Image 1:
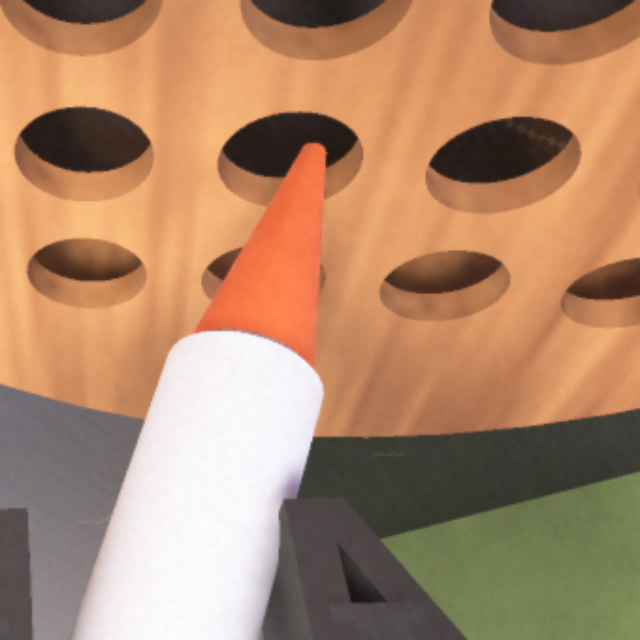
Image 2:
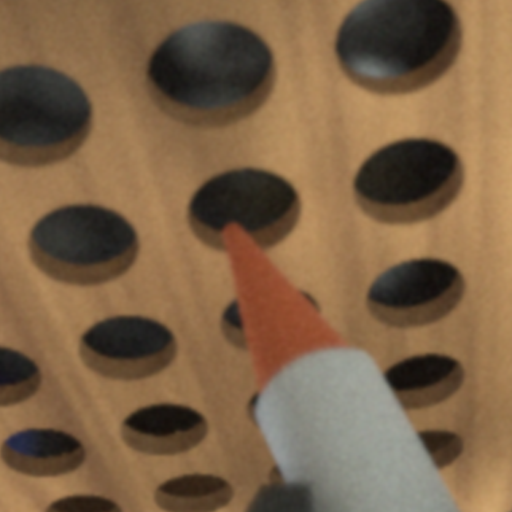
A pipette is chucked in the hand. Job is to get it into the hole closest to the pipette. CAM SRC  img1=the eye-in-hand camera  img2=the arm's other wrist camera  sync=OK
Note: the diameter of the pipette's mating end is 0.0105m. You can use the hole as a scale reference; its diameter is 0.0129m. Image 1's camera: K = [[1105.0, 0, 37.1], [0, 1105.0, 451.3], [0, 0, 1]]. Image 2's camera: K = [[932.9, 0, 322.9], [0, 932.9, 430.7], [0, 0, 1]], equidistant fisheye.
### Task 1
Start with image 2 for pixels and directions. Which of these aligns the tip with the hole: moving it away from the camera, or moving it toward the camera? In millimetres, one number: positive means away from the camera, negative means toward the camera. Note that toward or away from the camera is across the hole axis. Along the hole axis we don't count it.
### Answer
-2.1
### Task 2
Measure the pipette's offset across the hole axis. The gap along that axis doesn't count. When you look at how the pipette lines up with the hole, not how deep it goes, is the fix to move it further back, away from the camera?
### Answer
No
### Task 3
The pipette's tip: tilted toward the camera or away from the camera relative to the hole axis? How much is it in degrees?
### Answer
toward, 1 deg
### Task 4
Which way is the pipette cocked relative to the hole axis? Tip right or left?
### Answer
left
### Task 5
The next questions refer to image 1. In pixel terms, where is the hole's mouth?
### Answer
x=289, y=162
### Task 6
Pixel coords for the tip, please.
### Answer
x=314, y=151
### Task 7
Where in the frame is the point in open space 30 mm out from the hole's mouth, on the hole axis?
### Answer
x=296, y=461
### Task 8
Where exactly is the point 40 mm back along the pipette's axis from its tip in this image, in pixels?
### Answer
x=191, y=547
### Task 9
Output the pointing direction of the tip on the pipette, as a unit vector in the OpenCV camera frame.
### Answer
[0.33, -0.84, 0.43]
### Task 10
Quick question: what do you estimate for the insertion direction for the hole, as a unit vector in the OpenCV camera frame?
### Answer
[0.08, -0.90, 0.43]
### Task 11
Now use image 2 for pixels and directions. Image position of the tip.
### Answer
x=231, y=231
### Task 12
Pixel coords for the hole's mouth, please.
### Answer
x=244, y=212
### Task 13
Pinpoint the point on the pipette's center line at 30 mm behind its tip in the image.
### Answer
x=338, y=434
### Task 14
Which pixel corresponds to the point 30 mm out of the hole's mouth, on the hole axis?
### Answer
x=273, y=432
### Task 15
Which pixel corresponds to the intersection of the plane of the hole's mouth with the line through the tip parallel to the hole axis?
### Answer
x=231, y=228
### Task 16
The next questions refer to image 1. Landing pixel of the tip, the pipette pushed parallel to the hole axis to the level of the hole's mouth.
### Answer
x=314, y=148
